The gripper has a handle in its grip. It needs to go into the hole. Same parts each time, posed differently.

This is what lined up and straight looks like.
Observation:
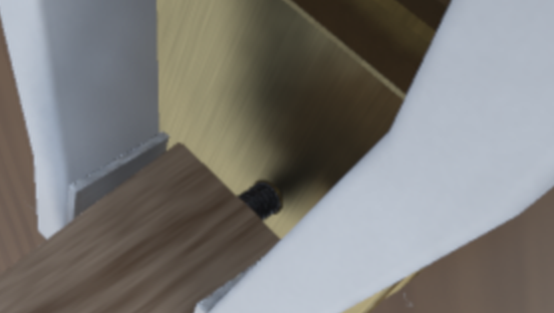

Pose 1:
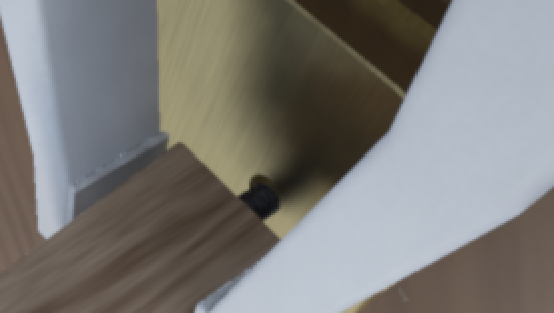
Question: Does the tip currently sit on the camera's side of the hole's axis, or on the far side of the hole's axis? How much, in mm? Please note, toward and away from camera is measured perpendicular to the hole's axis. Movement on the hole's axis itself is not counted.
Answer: Camera's side, 0.5 mm
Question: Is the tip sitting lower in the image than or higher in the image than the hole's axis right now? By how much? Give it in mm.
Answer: Lower, 1.1 mm
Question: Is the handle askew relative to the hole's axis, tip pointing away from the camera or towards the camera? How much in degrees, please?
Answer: 0.0 degrees
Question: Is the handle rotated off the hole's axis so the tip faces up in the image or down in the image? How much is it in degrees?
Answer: 0.0 degrees
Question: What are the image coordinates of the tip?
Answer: [266, 197]

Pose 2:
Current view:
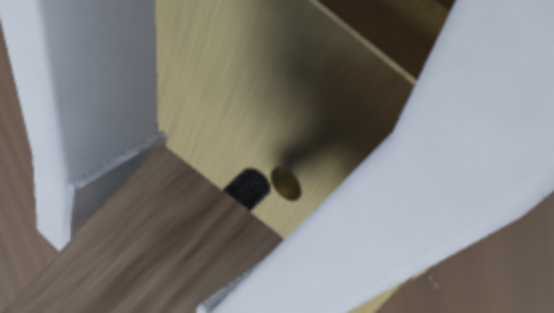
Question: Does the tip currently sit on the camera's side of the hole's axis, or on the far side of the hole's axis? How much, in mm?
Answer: Far side, 1.3 mm
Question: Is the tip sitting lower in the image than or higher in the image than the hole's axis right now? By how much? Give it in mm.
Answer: Higher, 3.1 mm
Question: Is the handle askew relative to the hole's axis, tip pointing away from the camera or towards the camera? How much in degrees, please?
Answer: Away, 0.4 degrees
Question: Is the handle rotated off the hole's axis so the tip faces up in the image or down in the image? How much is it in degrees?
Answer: Up, 7.2 degrees
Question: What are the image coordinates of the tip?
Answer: [257, 181]

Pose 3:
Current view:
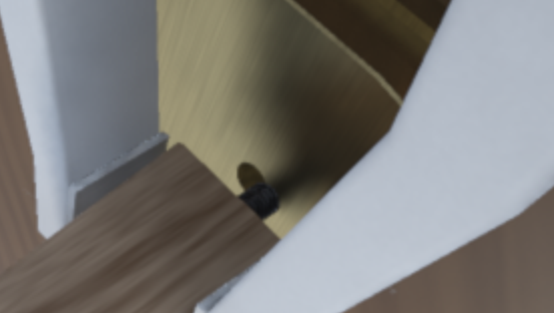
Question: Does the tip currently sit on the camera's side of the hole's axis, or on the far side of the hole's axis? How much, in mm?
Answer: Camera's side, 1.3 mm
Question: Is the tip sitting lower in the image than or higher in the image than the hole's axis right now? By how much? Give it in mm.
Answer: Lower, 3.9 mm
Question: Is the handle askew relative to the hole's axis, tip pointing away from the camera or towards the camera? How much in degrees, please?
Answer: Away, 0.8 degrees
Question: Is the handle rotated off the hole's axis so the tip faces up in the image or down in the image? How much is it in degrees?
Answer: Up, 1.5 degrees
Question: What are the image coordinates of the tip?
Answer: [266, 197]
